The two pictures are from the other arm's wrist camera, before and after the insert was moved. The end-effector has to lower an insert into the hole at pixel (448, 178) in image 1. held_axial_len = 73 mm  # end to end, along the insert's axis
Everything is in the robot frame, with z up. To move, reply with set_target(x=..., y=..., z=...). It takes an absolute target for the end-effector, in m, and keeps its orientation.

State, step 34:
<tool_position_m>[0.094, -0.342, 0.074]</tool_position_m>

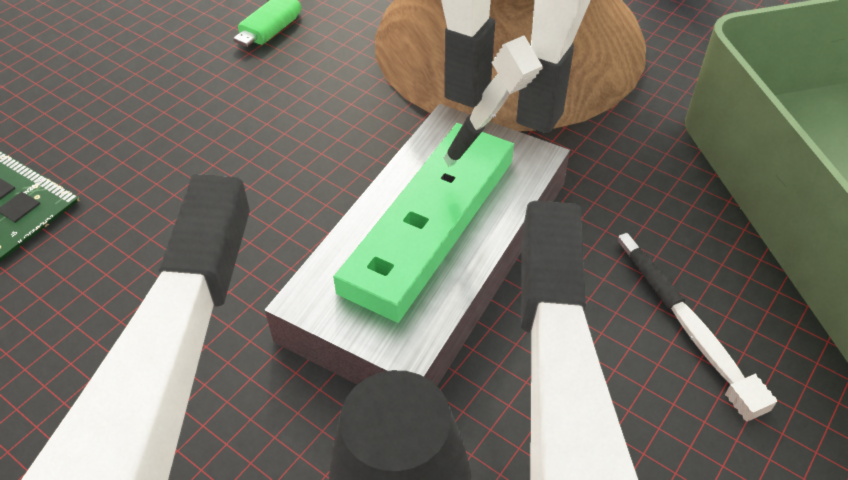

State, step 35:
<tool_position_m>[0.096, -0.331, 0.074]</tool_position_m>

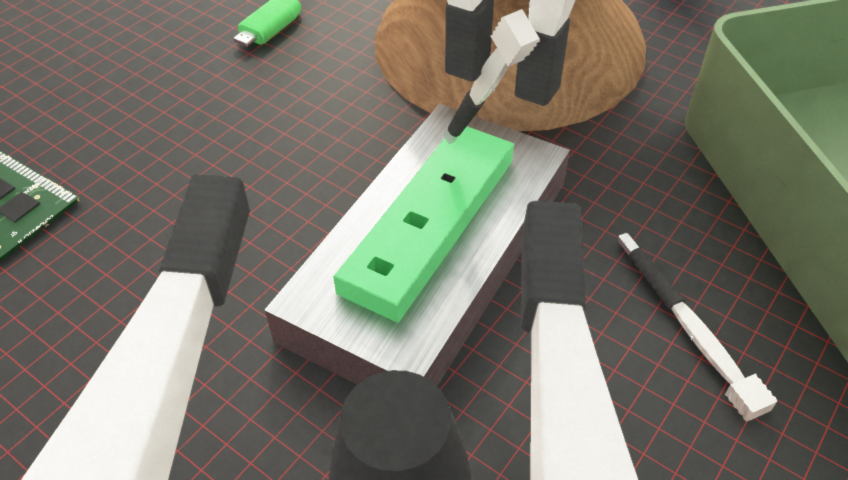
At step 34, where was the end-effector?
[0.094, -0.342, 0.074]
